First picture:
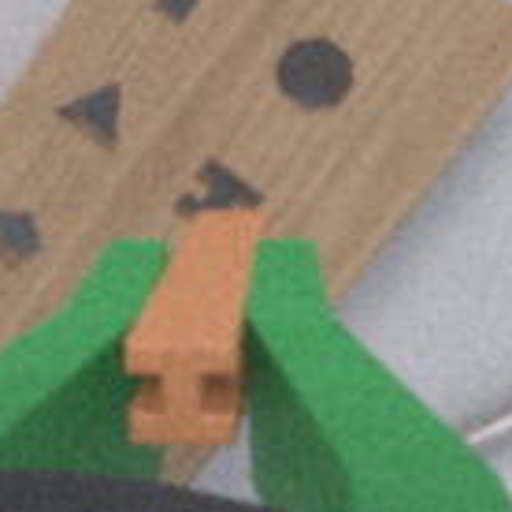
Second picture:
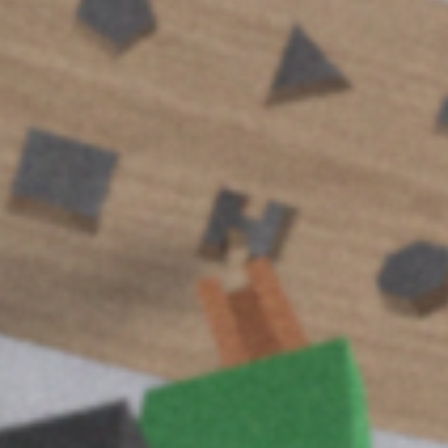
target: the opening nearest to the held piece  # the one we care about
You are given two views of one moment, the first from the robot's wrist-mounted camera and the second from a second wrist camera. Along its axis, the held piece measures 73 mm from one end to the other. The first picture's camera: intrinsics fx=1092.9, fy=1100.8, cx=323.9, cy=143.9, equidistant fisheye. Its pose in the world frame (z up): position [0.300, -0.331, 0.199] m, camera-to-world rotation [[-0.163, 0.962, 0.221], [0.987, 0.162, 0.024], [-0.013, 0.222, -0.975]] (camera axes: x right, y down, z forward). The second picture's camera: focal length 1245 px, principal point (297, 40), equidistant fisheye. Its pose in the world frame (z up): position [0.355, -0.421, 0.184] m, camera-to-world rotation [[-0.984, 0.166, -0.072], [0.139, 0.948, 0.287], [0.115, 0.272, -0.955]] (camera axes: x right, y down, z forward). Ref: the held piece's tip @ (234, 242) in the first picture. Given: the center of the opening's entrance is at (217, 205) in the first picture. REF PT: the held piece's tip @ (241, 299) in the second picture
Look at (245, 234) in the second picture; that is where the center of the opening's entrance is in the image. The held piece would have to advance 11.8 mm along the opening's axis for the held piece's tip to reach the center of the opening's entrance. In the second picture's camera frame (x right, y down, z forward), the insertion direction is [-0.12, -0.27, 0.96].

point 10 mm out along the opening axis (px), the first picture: (211, 222)
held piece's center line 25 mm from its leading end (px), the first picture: (221, 279)
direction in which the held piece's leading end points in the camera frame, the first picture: [-0.01, -0.12, 0.99]
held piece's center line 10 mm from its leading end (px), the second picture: (255, 333)
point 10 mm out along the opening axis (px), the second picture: (251, 264)
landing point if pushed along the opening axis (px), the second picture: (235, 262)
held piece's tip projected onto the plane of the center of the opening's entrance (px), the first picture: (240, 221)
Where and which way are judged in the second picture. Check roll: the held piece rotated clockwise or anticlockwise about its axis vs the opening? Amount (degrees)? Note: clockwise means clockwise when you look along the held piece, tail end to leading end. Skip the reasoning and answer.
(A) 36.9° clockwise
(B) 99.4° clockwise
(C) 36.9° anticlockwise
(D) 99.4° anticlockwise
C
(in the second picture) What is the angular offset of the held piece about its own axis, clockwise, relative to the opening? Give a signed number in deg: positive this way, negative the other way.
-36.9
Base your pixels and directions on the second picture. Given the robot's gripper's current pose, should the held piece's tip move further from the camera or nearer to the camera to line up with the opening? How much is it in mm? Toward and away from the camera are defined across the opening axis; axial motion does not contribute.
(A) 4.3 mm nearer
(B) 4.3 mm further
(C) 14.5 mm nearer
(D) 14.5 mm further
A
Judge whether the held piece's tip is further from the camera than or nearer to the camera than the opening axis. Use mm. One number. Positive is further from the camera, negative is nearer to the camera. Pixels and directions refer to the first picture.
+1.3
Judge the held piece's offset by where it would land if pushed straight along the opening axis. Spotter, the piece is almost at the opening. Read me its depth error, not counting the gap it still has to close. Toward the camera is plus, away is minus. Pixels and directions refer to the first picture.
-1.3 mm
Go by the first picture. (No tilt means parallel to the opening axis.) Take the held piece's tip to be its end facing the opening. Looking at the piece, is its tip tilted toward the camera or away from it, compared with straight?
away
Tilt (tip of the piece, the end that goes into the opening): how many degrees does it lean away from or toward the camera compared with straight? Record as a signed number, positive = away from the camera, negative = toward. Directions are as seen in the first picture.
6.2°
